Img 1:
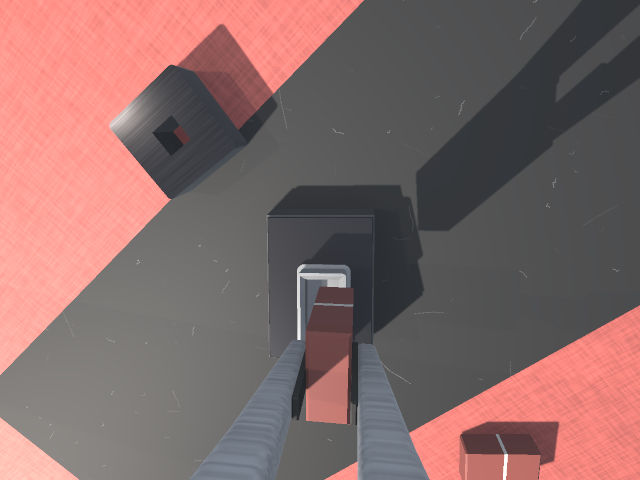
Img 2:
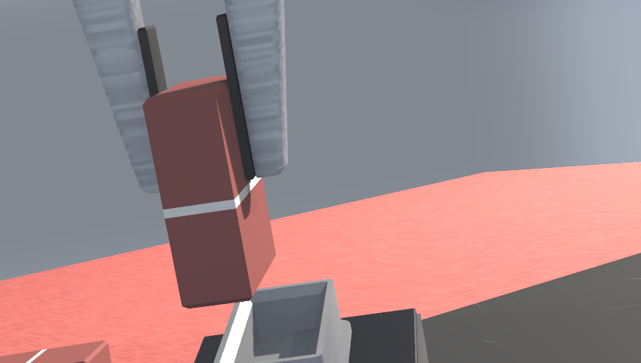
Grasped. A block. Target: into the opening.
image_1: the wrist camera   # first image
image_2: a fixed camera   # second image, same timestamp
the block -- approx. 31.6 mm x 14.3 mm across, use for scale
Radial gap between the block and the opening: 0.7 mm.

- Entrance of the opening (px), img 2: (276, 321)
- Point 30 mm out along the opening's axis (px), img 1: (313, 340)
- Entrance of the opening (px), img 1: (321, 315)
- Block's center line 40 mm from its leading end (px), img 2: (197, 96)
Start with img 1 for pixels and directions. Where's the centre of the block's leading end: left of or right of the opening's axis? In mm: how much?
Right, 6.9 mm
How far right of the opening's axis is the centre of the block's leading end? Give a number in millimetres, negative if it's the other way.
6.9
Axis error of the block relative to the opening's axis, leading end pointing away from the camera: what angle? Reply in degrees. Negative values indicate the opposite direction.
-6
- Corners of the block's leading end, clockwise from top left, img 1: (322, 287), (351, 289), (349, 353), (321, 351)
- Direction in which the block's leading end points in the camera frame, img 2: [0.16, 0.97, 0.18]
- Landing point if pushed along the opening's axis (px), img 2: (242, 327)
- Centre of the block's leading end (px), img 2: (232, 283)
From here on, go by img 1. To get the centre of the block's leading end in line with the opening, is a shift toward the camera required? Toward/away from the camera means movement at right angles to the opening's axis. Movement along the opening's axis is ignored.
No
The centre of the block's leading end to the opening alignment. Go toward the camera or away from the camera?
Away
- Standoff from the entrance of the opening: 10.4 mm
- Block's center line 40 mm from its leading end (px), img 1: (328, 376)
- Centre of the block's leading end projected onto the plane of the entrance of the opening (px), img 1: (337, 313)
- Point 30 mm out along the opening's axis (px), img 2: (249, 188)
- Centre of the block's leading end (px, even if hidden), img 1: (336, 321)
